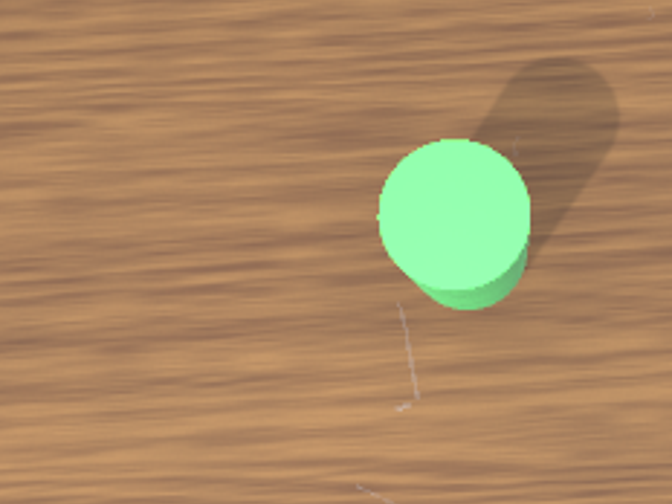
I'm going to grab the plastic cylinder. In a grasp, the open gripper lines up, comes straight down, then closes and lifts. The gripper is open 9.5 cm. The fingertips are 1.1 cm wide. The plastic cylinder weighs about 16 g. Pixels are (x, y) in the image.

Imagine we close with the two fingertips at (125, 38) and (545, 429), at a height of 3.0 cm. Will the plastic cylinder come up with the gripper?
No.
